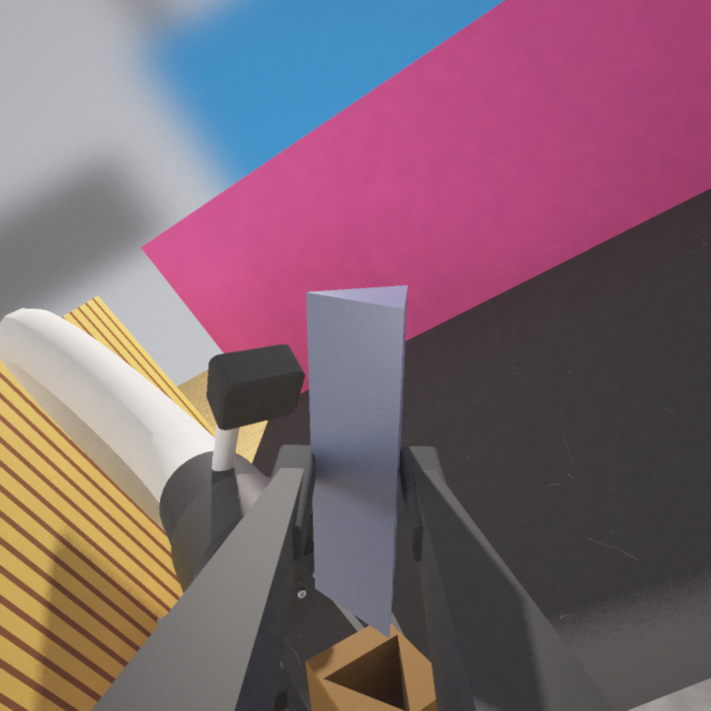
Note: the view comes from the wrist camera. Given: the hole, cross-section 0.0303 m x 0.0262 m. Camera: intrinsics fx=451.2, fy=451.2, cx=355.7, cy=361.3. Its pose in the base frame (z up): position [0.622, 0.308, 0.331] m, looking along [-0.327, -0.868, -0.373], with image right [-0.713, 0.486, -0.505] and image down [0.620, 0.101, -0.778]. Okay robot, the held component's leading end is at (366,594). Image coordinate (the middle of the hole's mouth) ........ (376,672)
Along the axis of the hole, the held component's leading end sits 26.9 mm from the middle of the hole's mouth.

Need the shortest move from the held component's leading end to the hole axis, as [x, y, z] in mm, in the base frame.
[0.2, 2.2, 0.1]
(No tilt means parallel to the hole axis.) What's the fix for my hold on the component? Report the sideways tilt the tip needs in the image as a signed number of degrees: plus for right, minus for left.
5.3°
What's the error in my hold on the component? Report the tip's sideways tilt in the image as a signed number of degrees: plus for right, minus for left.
-5.3°
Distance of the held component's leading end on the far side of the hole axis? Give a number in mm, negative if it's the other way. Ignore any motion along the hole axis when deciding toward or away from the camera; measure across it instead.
2.1
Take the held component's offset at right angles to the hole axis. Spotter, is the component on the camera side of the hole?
No
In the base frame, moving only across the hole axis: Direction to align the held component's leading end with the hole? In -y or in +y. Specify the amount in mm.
2.2 mm +y
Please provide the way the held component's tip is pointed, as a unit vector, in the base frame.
[0.48, -0.20, -0.85]
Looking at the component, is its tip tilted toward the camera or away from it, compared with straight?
away
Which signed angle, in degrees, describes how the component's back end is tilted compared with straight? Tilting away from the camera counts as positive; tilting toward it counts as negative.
-10.4°
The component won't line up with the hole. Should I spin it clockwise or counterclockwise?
Spin it 10.1° counterclockwise.
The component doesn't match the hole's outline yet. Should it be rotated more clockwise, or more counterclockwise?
It should be rotated more counterclockwise.
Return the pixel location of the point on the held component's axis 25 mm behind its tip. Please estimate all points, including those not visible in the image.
(367,530)
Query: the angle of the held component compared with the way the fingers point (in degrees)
90.0
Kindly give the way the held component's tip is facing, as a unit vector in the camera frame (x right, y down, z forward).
[-0.01, 0.94, 0.34]
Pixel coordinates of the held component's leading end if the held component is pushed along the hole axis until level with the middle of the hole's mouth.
(373,667)
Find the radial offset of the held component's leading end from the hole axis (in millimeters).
2.2
